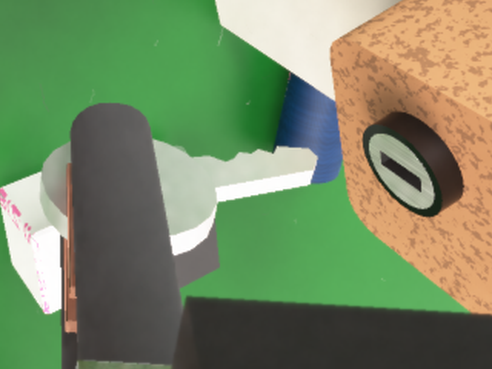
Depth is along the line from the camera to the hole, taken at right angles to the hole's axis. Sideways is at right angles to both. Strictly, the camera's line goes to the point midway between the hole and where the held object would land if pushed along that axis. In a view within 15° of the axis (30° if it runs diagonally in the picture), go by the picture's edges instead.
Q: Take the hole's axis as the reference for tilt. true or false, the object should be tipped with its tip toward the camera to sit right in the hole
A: true
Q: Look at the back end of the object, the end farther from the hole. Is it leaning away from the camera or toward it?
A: Toward it
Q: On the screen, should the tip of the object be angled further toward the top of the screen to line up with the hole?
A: Yes
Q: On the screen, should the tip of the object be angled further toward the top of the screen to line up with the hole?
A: Yes
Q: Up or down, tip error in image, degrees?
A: Down 17°
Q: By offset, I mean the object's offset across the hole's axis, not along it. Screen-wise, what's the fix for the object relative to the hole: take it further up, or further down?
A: Take it further down on the screen.
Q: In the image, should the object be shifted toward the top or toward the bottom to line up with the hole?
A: Toward the bottom
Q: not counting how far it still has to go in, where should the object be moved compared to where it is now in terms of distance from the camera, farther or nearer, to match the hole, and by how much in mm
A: farther, 4.3 mm
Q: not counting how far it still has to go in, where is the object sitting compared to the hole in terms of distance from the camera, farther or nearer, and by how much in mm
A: nearer, 4.3 mm
